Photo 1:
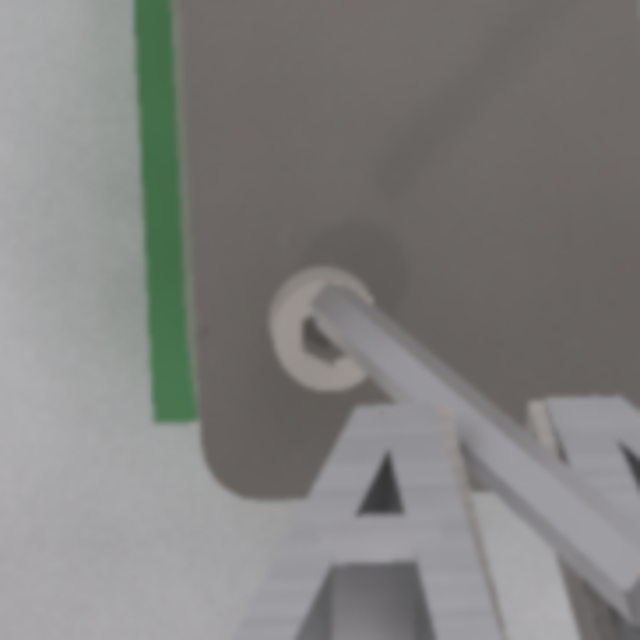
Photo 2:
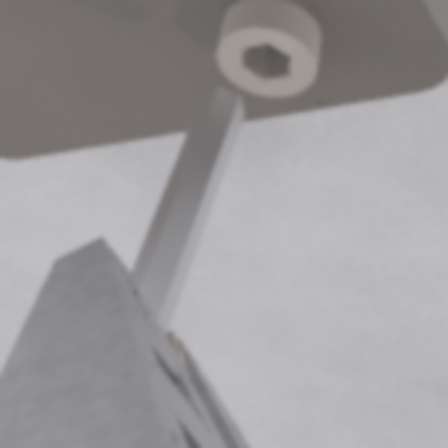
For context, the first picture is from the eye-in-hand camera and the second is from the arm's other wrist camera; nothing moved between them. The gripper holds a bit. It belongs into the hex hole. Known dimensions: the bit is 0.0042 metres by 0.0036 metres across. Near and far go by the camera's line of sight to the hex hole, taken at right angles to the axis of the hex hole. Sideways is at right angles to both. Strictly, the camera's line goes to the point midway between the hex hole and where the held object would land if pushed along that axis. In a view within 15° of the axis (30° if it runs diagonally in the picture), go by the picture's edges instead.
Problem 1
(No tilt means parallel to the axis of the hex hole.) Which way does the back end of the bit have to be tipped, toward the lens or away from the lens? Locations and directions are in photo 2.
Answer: Away from the lens
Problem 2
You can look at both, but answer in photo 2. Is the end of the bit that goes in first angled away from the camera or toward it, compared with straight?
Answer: away
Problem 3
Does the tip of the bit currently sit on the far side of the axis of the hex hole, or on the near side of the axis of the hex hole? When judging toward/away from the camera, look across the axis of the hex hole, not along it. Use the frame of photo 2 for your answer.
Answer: far side
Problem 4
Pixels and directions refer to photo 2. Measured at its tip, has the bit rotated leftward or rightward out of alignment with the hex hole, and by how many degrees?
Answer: Rightward, 5°
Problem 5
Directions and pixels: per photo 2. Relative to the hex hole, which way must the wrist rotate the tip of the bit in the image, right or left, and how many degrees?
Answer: Left, 5 degrees
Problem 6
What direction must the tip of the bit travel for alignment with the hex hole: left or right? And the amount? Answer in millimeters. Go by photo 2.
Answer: 3 mm right
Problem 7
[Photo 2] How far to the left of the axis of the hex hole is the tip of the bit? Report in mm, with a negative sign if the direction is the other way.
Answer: +3
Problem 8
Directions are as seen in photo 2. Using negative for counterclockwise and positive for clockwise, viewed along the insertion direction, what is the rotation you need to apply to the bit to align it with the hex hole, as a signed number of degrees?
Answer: +16°
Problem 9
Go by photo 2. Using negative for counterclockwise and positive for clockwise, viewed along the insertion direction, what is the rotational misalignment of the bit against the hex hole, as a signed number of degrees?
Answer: -16°
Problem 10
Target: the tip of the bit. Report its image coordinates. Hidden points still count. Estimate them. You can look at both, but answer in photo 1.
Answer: [333, 306]
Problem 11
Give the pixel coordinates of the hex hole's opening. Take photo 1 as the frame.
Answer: [328, 335]
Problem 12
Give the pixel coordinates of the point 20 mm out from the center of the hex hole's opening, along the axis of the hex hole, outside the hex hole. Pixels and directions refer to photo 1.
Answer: [359, 412]
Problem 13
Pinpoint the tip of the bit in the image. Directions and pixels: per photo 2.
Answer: [223, 104]
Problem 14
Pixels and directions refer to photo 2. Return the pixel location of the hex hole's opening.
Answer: [266, 62]
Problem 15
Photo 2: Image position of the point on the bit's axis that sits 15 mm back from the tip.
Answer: [185, 204]
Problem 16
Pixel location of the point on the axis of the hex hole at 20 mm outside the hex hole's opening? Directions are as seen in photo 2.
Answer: [235, 230]
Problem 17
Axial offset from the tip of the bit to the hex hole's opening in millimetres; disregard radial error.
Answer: 5 mm
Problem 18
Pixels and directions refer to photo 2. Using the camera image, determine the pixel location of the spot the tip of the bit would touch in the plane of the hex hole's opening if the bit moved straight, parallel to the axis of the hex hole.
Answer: [231, 69]
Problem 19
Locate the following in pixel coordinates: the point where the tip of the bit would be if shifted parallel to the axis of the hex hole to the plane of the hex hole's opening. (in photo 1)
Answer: [327, 291]
